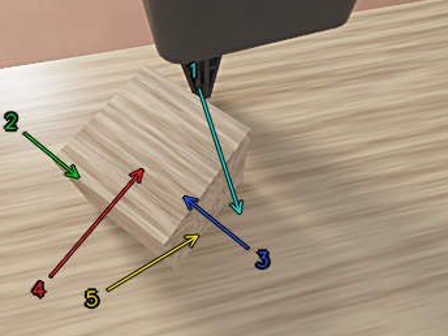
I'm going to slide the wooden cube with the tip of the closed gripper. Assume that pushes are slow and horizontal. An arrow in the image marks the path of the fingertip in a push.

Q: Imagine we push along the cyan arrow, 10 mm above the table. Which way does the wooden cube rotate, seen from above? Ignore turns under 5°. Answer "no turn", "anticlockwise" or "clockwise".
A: clockwise
